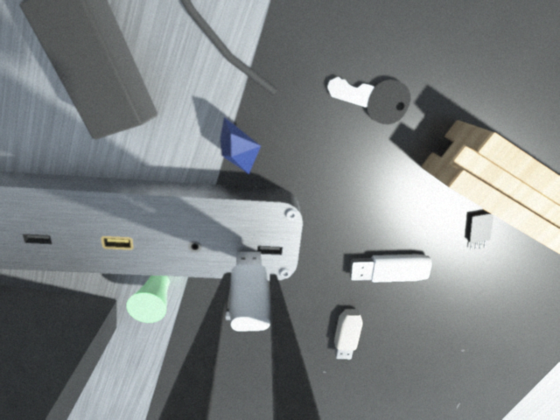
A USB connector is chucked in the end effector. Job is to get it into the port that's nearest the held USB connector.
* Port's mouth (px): (269, 250)
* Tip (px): (248, 255)
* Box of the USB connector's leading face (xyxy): [236, 251, 260, 259]
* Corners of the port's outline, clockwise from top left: (257, 245), (283, 246), (282, 255), (256, 254)
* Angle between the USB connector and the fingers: 6°
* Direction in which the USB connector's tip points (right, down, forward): [-0.10, -0.44, 0.89]

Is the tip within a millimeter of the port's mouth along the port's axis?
Yes
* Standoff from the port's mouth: 0.6 mm
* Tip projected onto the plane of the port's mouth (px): (248, 254)

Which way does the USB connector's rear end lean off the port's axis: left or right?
Right

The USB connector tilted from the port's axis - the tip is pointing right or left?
Left

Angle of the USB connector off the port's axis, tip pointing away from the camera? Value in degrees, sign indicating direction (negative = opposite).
-1

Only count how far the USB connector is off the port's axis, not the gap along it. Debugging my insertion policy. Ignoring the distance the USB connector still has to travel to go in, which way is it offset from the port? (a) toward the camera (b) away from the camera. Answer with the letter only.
b

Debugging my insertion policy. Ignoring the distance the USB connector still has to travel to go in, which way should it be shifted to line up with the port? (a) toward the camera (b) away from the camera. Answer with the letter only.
a
